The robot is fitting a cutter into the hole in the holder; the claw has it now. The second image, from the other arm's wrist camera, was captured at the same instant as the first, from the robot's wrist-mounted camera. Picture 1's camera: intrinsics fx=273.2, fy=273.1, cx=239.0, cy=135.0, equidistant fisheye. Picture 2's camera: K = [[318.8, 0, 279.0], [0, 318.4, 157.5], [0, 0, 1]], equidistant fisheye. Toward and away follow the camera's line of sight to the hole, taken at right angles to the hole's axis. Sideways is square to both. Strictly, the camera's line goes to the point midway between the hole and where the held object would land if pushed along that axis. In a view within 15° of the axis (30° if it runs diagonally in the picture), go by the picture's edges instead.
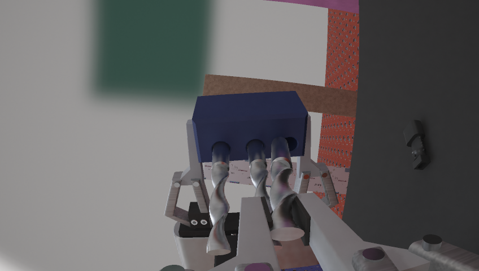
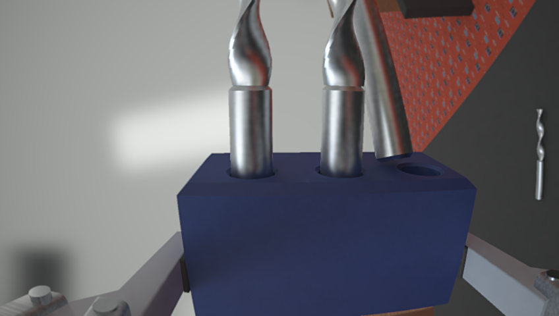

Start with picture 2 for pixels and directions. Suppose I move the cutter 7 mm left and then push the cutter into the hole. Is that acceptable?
No. That move goes the wrong way. Tilt the cutter's rear end 15 degrees right and 15 degrees towards the camera, pivoting on its leading end. Move the cutter 7 mm right. Then slide it straight in.
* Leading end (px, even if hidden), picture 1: (279, 144)
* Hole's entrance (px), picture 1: (289, 145)
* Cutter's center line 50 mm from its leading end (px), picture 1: (281, 170)
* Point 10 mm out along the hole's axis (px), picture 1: (292, 154)
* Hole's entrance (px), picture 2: (420, 168)
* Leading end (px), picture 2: (395, 159)
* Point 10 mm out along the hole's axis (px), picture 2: (424, 131)
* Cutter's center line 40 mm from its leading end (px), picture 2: (364, 22)
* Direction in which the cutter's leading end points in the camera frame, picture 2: [0.15, 0.98, -0.09]
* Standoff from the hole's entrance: 2 mm
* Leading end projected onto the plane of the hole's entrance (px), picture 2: (394, 166)
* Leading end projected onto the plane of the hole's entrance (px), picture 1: (279, 142)
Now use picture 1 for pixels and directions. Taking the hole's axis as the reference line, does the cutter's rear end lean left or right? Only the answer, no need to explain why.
Left
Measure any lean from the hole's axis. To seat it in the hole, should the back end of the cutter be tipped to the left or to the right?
right
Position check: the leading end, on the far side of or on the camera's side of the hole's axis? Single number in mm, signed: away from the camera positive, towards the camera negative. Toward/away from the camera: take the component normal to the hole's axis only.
-4
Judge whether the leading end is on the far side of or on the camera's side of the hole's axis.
Camera's side
